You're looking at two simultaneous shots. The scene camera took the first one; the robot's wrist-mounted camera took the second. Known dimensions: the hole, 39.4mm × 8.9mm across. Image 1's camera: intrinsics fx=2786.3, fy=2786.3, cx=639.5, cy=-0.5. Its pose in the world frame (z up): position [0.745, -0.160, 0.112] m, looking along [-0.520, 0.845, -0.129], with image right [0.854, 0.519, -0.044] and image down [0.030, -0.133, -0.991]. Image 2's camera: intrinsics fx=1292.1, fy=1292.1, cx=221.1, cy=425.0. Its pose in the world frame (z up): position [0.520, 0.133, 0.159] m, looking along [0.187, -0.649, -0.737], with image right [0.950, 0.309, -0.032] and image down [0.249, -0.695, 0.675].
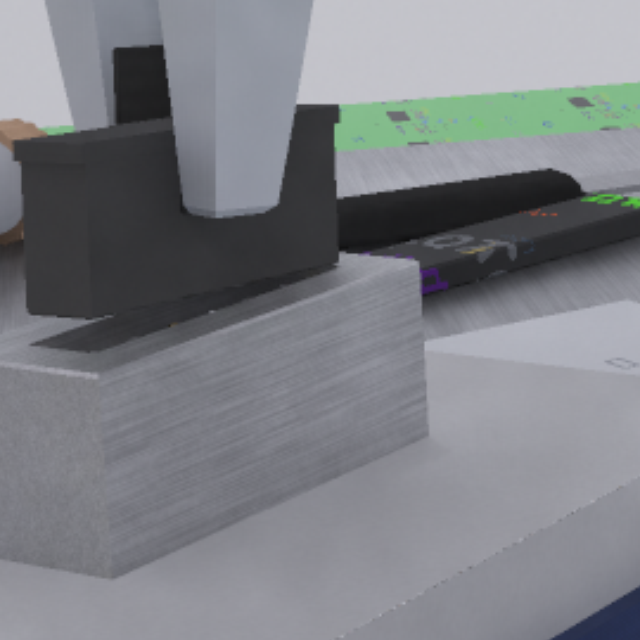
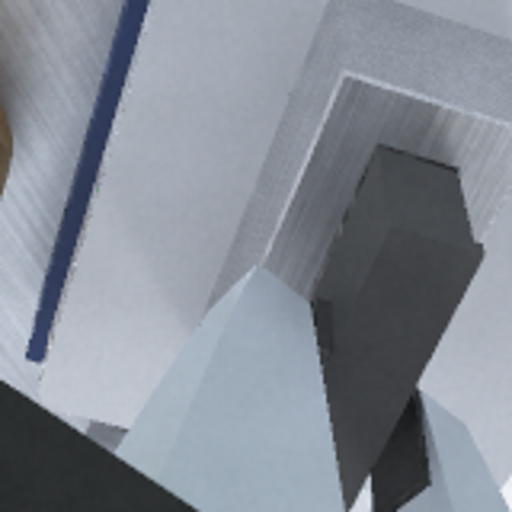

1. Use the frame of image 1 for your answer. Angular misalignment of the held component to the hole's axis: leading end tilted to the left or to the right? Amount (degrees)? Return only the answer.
Left, 2°
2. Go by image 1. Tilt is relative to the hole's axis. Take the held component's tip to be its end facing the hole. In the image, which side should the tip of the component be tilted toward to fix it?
Right
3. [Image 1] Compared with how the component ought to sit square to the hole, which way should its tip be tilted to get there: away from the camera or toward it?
Away from the camera
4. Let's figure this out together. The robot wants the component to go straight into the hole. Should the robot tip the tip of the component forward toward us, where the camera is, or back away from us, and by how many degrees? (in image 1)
Back away from us, 4 degrees.
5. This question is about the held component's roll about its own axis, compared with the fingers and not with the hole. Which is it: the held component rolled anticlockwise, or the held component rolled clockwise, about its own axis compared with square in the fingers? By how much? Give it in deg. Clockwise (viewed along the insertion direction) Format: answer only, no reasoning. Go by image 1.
Anticlockwise, 23°
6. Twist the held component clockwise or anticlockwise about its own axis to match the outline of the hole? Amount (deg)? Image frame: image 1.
0°
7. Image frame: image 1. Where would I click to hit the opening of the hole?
(191, 303)
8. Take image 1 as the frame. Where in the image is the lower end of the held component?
(190, 288)
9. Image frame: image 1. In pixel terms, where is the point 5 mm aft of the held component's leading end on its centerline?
(188, 240)
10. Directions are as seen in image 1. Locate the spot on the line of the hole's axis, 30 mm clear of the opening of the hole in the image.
(172, 17)
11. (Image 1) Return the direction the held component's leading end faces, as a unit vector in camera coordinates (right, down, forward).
[0.03, 1.00, 0.05]
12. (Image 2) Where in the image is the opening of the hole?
(345, 306)
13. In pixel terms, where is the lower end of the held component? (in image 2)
(345, 315)
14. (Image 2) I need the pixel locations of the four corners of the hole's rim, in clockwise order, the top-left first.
(377, 142), (460, 168), (318, 440), (248, 422)
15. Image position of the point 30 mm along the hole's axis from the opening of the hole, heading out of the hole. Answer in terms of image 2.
(357, 505)
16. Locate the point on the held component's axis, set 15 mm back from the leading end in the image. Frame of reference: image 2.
(351, 398)
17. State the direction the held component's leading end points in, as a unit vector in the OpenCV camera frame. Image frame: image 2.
[0.04, -0.61, 0.79]
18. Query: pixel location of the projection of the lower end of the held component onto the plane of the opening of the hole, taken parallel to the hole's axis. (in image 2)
(345, 306)
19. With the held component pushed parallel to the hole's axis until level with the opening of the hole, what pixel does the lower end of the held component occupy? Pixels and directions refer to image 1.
(191, 303)
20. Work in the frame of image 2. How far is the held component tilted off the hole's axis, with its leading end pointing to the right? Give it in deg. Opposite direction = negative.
0
